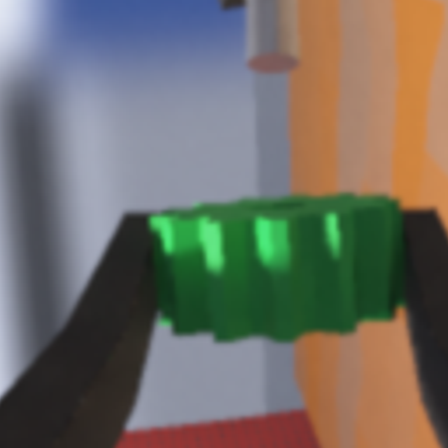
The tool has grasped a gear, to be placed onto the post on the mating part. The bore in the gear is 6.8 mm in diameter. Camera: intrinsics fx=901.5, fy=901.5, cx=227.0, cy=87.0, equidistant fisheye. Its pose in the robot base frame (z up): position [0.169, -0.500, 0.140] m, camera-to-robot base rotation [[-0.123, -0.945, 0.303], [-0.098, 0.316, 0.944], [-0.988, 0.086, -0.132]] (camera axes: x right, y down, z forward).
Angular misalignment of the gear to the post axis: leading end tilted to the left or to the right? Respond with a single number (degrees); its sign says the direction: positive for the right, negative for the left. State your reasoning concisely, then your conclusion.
Leading end at (275, 206)
10 mm back along its center line: (281, 290)
If it were straight, that would be at (277, 291)
The difference has a component of 4.1 px to the right
At about 8.65 px/mm, that's 4.1 / 8.65 = 0.5 mm
Its tail end leans asin(0.5 / 10) = 3° that way, so its leading end points to the left
Answer: -3
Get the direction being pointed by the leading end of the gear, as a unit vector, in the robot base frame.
[0.96, -0.27, -0.02]
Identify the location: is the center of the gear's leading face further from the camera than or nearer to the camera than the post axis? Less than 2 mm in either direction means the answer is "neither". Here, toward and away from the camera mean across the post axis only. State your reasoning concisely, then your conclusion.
Leading end at (275, 206), post at (273, 63)
Gap along the axis ≈ 15.0 mm
Pushed straight on, it lands at (272, 86)
Its miss has a component of 22.7 px further from the camera
Scale that way ≈ 3.2 px/mm
Offset = 22.7 / 3.2 = 7.1 mm
Answer: further
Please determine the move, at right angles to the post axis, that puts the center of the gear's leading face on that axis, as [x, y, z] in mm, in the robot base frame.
[0.5, -7.0, 0.9]
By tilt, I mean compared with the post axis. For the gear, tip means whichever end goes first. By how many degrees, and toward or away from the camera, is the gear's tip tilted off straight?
20 degrees, toward the camera.
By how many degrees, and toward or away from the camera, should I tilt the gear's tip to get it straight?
20 degrees, away from the camera.
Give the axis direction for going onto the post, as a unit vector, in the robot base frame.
[0.99, 0.05, -0.12]
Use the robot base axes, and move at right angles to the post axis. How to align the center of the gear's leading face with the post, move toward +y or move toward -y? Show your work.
Move to the right ≈ 0.1 mm, along [-0.11, -0.15, -0.98]
Move further from the camera ≈ -7.1 mm, along [-0.07, 0.99, -0.15]
y: 0.1 × -0.15 + -7.1 × 0.99 = -7.0 mm
Answer: -y
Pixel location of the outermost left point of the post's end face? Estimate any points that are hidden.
(247, 64)
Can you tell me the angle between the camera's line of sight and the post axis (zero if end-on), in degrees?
67°
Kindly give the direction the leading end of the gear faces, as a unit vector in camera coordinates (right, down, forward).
[-0.07, -1.00, 0.04]
